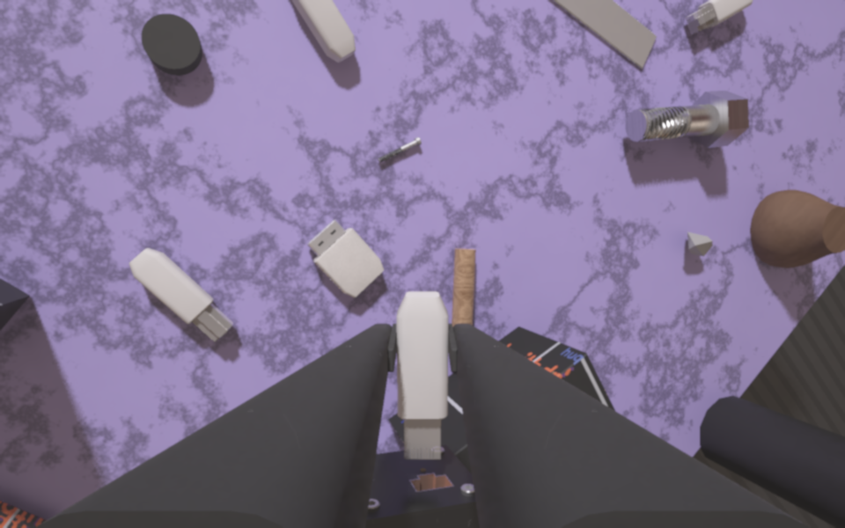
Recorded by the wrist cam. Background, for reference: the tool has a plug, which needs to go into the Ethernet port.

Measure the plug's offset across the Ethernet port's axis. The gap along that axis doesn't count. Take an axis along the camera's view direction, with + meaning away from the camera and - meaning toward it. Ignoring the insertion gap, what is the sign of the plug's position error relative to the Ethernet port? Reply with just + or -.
+
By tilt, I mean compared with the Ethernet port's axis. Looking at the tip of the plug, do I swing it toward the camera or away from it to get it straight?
Toward
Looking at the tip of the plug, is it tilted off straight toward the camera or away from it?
Away
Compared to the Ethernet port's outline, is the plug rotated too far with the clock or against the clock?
with
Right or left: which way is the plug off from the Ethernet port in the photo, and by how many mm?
Left, 3 mm
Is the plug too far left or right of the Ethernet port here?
left
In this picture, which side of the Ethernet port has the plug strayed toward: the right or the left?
It has strayed toward the left.
